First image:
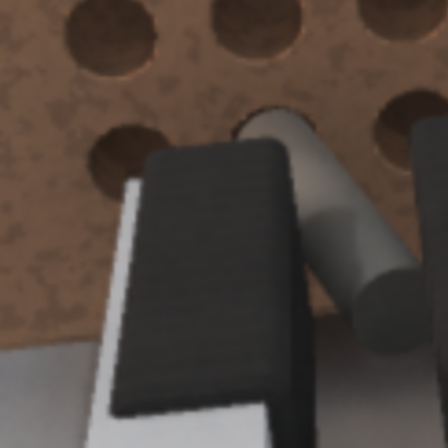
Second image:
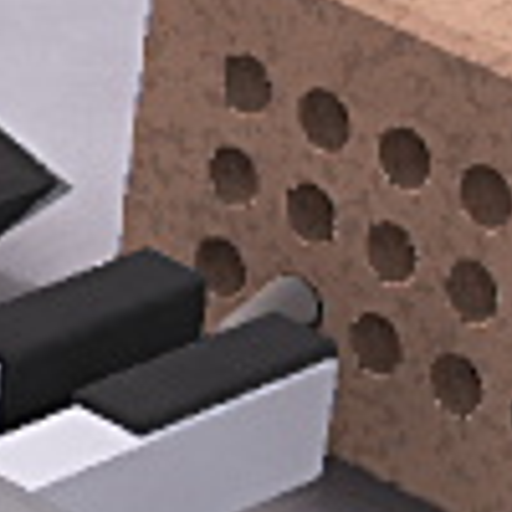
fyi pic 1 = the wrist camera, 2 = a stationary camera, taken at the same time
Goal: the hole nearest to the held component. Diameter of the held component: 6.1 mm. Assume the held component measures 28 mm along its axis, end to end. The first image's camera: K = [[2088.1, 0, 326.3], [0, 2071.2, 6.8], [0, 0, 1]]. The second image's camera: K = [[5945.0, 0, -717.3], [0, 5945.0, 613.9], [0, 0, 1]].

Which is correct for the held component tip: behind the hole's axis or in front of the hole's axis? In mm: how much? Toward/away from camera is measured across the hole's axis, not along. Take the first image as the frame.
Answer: in front, 0.7 mm
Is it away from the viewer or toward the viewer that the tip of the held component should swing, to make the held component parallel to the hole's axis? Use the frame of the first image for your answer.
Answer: toward
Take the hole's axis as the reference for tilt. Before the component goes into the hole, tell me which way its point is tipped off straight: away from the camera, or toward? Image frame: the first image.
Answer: Away
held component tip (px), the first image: (274, 147)
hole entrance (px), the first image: (276, 149)
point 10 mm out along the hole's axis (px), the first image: (275, 211)
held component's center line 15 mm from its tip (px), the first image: (334, 226)
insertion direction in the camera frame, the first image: [-0.02, -0.38, 0.93]
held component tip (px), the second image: (290, 302)
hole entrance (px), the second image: (296, 306)
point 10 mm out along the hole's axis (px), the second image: (233, 332)
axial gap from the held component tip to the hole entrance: 1.0 mm
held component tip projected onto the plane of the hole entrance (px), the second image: (297, 300)
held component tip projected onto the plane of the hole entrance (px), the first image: (274, 141)
